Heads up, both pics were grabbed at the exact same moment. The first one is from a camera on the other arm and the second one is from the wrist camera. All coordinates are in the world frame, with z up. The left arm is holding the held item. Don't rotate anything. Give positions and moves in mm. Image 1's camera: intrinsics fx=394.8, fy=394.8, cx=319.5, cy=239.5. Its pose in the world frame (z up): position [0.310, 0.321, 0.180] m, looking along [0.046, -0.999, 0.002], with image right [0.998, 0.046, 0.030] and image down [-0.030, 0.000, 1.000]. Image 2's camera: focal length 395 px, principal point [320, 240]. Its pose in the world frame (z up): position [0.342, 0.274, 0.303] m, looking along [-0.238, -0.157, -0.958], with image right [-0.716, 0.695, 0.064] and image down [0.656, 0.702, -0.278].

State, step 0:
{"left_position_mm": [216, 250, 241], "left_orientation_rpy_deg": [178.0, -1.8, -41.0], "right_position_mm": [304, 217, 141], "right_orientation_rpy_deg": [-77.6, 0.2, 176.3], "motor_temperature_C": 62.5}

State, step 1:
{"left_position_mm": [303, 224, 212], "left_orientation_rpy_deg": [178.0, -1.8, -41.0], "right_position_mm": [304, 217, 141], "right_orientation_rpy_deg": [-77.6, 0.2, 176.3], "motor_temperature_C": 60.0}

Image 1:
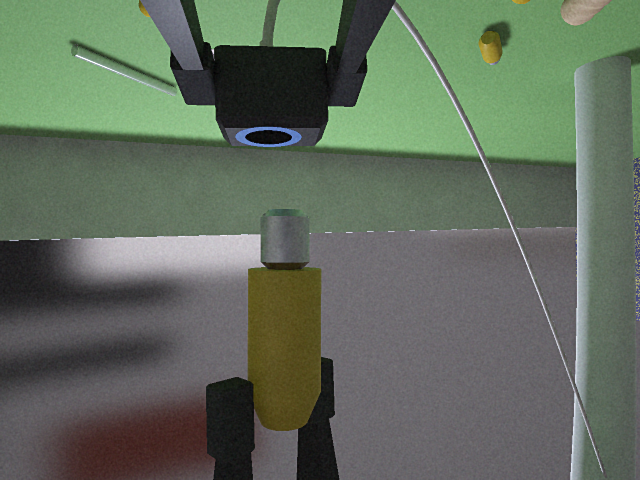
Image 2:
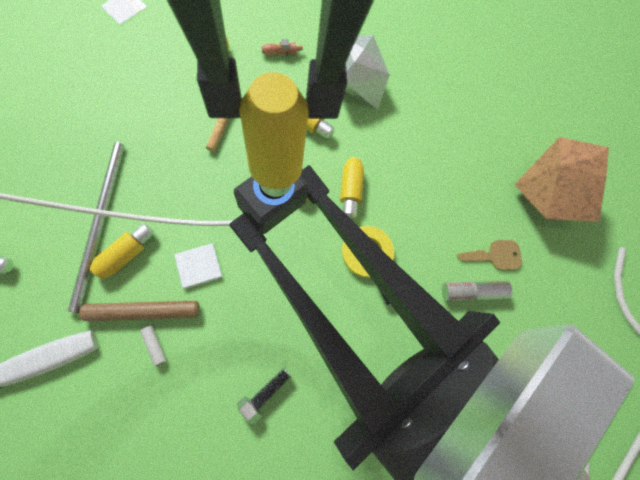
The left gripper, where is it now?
[303, 224, 212]
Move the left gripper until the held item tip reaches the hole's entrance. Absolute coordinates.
[299, 217, 193]
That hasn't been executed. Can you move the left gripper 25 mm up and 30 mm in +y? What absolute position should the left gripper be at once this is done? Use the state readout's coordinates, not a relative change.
[303, 254, 237]
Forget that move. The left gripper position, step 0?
[216, 250, 241]
